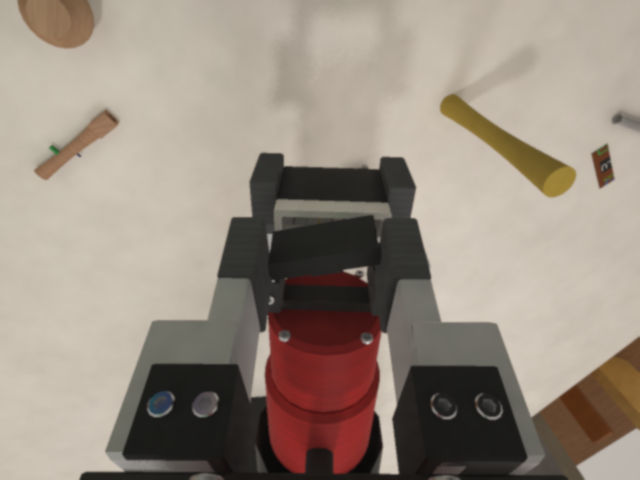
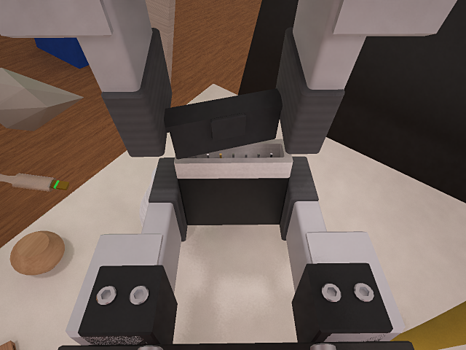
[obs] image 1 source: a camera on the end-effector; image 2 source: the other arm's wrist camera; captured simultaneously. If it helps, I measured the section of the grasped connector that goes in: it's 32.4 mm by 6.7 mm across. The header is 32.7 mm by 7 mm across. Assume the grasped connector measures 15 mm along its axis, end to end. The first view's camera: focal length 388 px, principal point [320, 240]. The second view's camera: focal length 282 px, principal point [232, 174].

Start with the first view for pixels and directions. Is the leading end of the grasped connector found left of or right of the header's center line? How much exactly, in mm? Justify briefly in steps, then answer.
Leading end at [324, 230], header at [332, 227]
Gap along the axis ≈ 3.1 mm
Pushed straight in, it lands at [324, 224]
Its miss has a component of 7.9 px left
Scale that way ≈ 3.08 px/mm
Offset = 7.9 / 3.08 = 2.6 mm
So: 2.6 mm left

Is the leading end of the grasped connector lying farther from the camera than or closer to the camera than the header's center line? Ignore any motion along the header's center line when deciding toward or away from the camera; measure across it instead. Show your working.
The first view: leading end at [324, 230], header at [332, 227]
The second view: leading end at [225, 141], header at [233, 150]
Let g be the gap along the axis, d the offset away from the first view's camera, and s the offset to the right in the first view
s ≈ -2.6 mm
In the first view it looks 0.9 mm out along the axis: 0.54 g + 0.84 d + 0.02 s = 0.9
In the second view it looks 2.9 mm out along the axis: 0.76 g - 0.65 d + 0.04 s = 2.9
Solving: g = 3.2 mm, d = -0.9 mm
So: Closer

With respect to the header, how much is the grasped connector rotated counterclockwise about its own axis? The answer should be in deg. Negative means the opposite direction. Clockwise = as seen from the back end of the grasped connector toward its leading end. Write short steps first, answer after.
Across its leading end, its midline runs from [275, 238] to [374, 221]
Matched to the header, that would run from [272, 228] to [374, 231]
So it's rolled about 15° counterclockwise
So: 15

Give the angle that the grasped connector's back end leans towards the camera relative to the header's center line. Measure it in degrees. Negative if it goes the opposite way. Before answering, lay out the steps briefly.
If it were straight, the grasped connector would be seen about 33° from end-on
It's seen about 43° from end-on
Its back end leans 43 - 33 = 10° farther from the camera, so its leading end points closer to the camera
So: -10

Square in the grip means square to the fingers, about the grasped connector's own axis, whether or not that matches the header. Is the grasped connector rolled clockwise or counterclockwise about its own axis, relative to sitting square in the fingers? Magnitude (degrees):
14° counterclockwise

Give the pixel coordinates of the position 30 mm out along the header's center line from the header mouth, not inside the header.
[333, 289]

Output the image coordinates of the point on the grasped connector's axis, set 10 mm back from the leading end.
[323, 253]

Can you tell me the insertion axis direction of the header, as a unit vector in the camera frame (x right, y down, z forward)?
[0.02, -0.57, 0.82]

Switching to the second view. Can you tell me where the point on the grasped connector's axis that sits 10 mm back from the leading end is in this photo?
[224, 119]

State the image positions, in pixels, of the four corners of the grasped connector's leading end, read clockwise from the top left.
[173, 144], [269, 124], [276, 139], [176, 160]

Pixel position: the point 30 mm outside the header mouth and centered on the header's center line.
[233, 59]

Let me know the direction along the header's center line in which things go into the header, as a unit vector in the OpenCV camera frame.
[0.00, 0.70, 0.72]

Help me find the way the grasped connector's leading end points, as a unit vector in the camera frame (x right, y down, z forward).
[-0.01, 0.56, 0.83]

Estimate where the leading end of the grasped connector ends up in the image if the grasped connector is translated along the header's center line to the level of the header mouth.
[225, 149]
